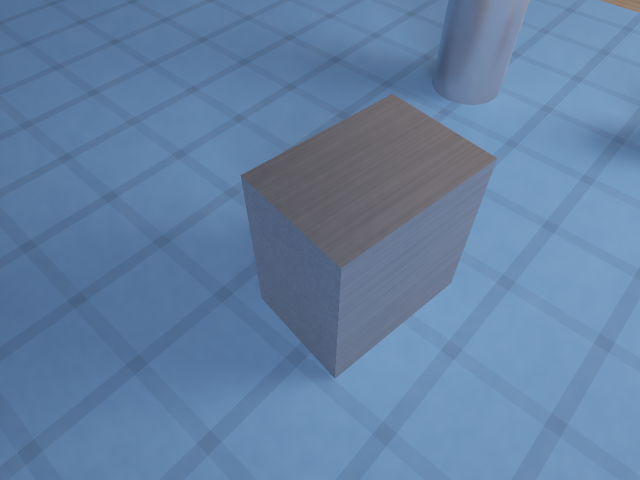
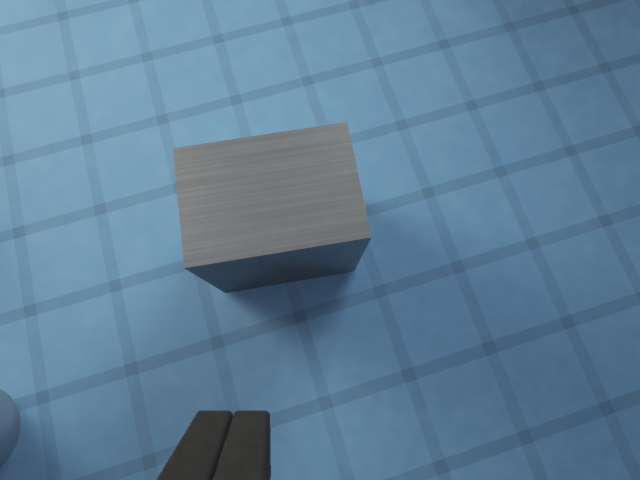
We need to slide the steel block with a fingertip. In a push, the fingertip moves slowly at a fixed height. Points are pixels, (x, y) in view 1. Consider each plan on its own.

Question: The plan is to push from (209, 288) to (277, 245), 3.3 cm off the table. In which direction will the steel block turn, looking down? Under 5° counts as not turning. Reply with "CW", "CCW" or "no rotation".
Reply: CW

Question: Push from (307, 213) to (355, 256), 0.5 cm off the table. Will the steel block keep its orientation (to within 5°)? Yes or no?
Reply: No

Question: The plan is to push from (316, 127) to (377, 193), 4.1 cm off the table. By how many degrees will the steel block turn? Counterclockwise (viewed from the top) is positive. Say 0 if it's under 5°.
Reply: -21
